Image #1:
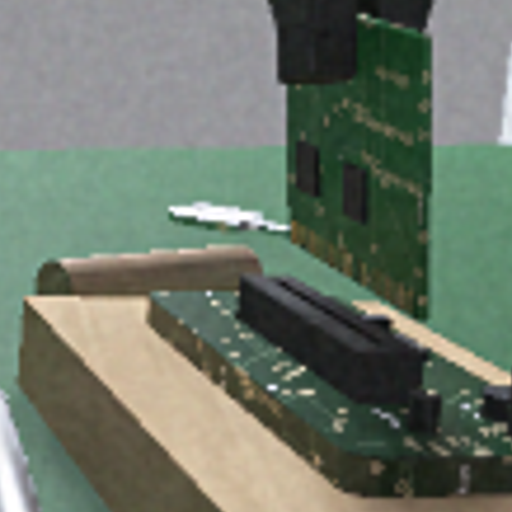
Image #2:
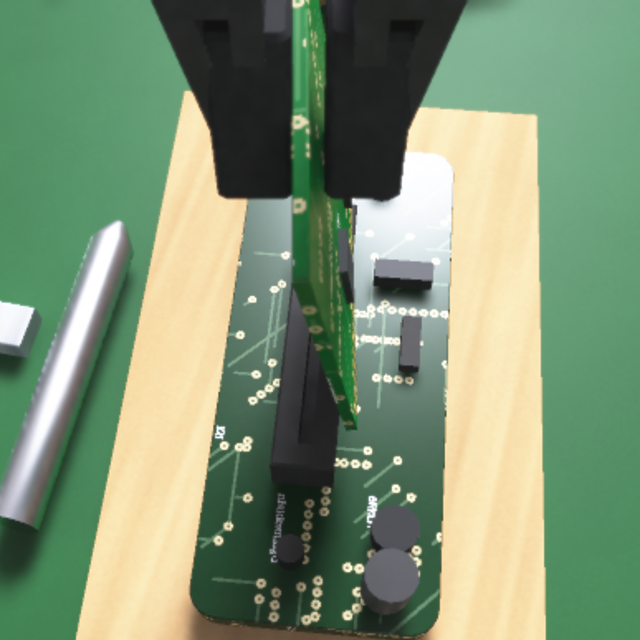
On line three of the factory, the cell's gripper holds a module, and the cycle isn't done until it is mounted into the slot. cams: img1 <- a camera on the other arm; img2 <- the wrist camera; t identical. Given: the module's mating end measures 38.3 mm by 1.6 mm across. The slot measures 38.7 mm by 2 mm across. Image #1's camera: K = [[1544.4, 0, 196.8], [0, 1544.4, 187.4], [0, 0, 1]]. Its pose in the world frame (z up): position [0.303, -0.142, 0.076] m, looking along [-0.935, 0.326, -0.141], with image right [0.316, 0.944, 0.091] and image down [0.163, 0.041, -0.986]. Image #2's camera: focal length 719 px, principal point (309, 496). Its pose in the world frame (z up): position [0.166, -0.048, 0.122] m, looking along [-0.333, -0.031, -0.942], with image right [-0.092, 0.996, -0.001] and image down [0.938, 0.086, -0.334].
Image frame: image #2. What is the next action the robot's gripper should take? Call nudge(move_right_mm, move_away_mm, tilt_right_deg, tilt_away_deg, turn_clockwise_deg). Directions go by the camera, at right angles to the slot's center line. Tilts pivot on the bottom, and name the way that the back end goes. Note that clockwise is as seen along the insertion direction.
nudge(-4.5, -0.8, 10, 6, 5)

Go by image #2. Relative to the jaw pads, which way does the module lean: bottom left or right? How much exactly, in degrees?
9.8° right
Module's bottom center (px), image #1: (353, 278)
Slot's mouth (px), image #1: (324, 309)
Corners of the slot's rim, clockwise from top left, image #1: (269, 279), (280, 279), (389, 344), (375, 344)
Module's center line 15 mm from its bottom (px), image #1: (353, 177)
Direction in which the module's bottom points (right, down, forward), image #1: [0.03, 0.96, 0.29]
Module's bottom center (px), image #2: (348, 303)
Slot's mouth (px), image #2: (316, 324)
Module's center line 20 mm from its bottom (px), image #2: (328, 217)
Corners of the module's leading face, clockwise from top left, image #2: (340, 189), (351, 188), (357, 429), (346, 430)
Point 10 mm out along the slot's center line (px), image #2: (317, 283)
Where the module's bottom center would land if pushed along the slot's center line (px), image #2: (347, 321)
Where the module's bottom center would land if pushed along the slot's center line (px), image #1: (350, 308)

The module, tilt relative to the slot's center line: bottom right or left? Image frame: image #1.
Right
